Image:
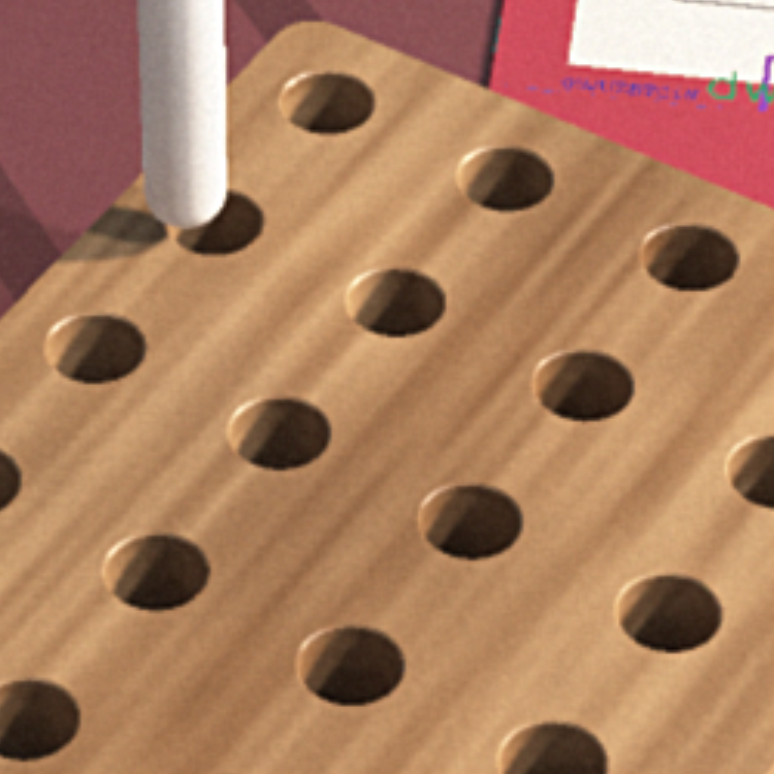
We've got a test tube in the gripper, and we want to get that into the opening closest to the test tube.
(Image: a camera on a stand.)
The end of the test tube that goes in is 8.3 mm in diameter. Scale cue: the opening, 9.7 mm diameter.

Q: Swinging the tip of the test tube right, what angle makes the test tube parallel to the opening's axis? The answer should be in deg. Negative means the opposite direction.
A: 0
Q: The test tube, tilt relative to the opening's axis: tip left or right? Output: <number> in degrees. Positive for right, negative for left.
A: 0
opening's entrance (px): (214, 221)
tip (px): (185, 216)
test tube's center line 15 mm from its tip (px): (182, 106)
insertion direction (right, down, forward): [0.00, 0.66, 0.76]
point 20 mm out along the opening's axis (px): (213, 72)
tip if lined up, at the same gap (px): (214, 208)
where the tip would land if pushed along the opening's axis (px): (185, 229)
